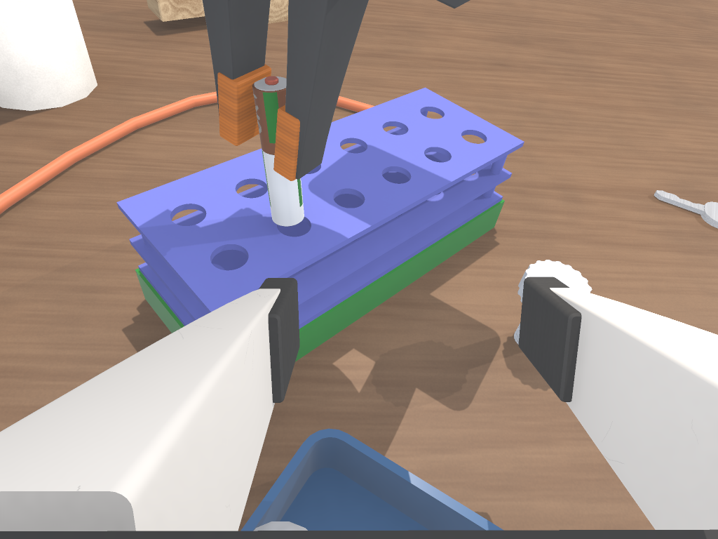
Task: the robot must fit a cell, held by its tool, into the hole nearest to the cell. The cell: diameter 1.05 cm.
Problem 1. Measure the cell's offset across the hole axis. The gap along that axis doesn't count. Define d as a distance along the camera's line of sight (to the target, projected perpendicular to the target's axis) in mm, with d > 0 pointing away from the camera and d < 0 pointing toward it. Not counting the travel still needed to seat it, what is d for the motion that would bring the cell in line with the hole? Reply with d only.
-1.8
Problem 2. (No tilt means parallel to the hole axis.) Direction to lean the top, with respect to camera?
Toward the camera.
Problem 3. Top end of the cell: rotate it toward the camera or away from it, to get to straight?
Toward
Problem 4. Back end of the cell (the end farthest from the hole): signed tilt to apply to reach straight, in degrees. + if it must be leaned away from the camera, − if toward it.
-4.5°
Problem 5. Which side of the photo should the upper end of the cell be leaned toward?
The right.
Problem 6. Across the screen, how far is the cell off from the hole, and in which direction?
1.9 mm to the left
